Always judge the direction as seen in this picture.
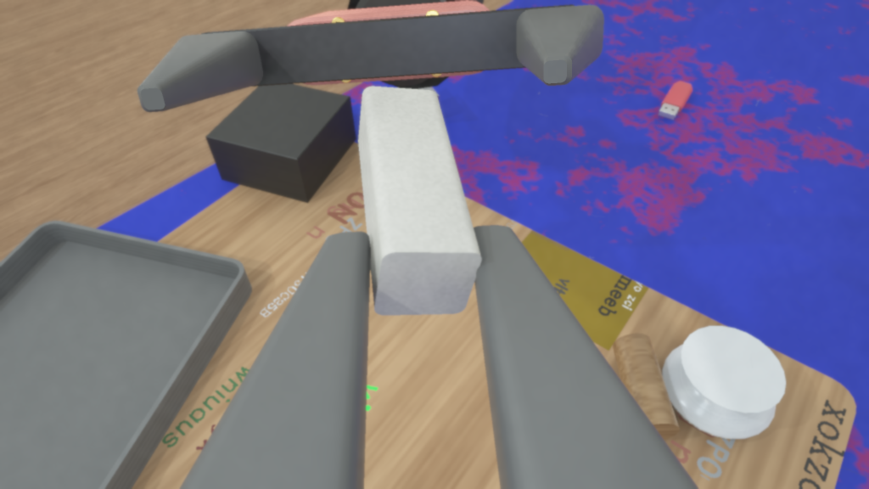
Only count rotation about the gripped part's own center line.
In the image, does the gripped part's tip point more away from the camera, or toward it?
away
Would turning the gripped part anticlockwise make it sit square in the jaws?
yes
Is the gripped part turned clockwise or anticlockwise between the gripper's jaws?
clockwise
